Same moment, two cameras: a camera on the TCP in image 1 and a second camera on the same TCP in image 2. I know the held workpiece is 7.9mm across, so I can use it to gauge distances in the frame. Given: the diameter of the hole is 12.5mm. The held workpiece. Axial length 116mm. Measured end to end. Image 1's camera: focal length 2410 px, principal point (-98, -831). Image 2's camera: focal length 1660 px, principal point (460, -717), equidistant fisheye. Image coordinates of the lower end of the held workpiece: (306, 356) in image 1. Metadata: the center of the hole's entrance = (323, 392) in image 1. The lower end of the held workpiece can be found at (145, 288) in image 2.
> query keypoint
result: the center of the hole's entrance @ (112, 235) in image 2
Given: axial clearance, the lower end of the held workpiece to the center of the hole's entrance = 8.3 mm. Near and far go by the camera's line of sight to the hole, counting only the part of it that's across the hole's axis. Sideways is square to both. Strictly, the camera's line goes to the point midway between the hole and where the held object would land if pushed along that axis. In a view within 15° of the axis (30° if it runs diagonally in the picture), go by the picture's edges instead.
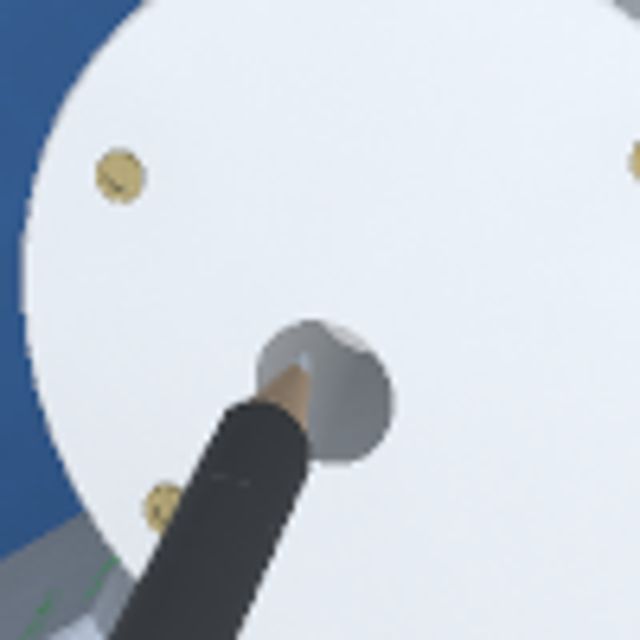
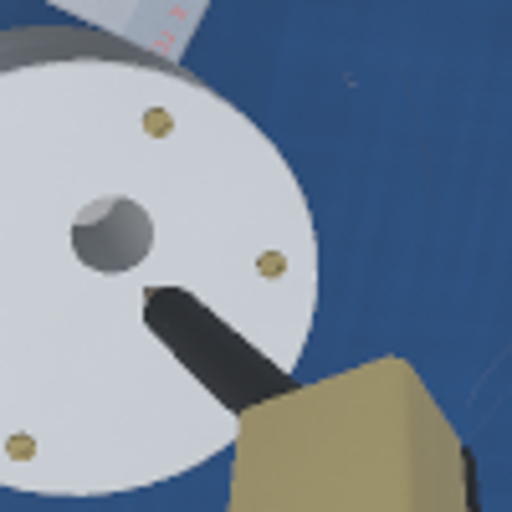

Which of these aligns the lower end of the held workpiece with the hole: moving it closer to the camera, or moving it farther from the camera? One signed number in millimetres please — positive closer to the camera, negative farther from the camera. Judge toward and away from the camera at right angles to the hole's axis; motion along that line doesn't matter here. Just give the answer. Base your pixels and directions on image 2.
6.5
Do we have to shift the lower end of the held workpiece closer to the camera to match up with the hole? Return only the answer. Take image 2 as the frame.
Yes
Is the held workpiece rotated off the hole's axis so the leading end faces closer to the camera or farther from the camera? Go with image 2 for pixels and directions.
Farther
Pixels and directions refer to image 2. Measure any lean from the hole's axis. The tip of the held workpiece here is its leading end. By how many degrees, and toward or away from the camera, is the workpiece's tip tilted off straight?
5 degrees, away from the camera.
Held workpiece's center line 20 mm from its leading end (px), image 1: (245, 485)
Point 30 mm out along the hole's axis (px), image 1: (251, 558)
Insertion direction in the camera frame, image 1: [0.35, 0.04, 0.94]
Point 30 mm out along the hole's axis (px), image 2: (164, 304)
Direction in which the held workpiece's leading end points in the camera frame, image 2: [-0.41, 0.33, 0.85]
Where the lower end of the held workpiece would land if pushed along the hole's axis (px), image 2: (132, 270)
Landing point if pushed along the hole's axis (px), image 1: (324, 318)
